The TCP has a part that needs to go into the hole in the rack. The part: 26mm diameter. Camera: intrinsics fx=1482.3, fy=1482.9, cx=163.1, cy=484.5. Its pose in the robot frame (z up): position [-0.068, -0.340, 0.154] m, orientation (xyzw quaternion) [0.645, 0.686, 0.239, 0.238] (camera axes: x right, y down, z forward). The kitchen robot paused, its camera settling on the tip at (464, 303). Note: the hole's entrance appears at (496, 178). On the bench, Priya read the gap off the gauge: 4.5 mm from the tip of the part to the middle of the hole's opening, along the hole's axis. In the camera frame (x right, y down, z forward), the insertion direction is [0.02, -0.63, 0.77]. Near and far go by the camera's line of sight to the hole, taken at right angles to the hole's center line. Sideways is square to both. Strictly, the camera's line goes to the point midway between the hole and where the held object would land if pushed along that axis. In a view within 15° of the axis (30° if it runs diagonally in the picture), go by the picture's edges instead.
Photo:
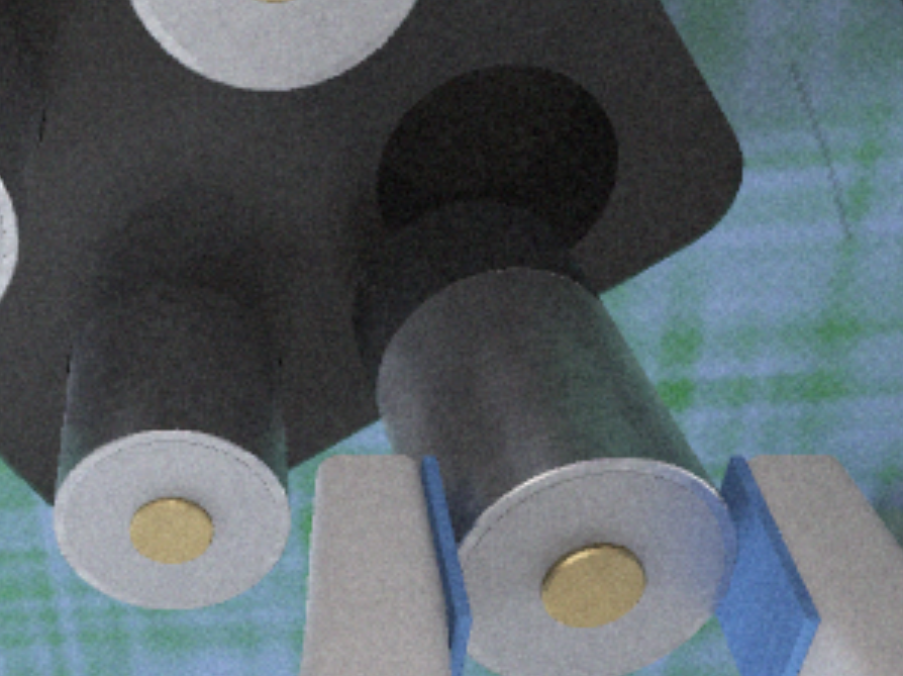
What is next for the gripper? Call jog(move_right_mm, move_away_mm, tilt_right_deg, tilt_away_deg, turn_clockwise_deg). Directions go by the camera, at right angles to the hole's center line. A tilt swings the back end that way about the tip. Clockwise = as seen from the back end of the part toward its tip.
jog(7.3, -11.8, -5, 2, 0)
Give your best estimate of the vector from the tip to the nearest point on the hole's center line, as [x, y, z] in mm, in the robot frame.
[-13.7, 1.7, 0.0]
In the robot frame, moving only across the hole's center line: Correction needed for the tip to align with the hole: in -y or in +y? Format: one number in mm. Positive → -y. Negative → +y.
-1.7
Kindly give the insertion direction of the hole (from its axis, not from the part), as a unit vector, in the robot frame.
[0.00, 0.00, -1.00]
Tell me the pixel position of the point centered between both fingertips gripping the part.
(569, 510)
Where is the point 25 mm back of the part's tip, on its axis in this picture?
(519, 423)
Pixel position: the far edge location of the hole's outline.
(522, 274)
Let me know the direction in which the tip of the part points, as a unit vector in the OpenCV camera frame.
[-0.06, -0.59, 0.81]
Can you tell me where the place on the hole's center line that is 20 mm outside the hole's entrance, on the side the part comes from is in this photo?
(527, 272)
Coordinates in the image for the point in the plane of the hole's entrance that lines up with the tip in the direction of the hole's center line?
(458, 282)
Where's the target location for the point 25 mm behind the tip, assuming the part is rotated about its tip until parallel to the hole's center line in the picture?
(498, 436)
